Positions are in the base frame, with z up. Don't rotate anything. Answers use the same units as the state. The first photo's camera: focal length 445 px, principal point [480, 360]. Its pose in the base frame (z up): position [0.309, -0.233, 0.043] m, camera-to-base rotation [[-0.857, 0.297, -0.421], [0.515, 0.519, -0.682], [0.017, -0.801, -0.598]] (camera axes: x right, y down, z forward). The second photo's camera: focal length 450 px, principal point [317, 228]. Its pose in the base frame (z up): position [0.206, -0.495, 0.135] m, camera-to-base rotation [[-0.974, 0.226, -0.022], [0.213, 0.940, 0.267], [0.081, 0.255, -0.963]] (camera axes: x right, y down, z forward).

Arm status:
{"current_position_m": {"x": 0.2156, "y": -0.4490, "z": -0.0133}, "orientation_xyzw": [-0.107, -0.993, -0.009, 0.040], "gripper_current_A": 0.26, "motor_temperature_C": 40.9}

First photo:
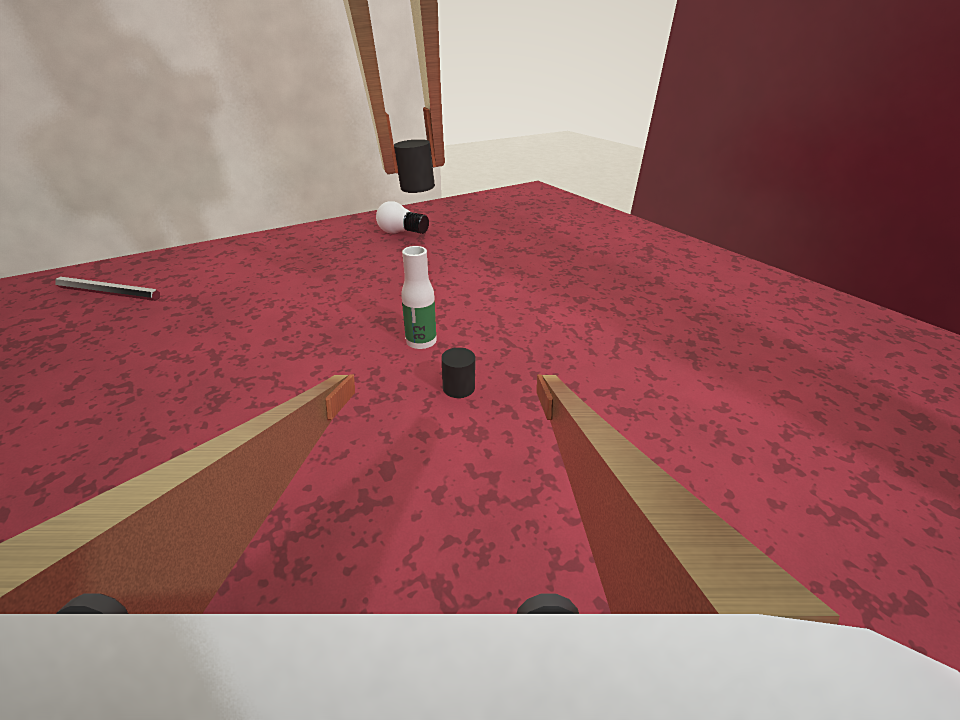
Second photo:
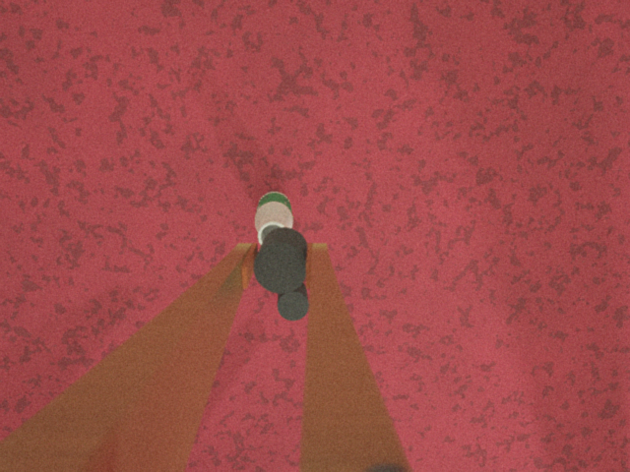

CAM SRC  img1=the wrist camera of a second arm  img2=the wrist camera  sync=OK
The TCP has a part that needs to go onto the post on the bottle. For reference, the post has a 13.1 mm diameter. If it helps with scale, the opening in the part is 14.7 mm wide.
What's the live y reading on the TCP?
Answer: -0.4490 m
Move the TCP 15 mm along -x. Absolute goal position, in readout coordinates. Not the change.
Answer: {"x": 0.2006, "y": -0.4490, "z": -0.0133}
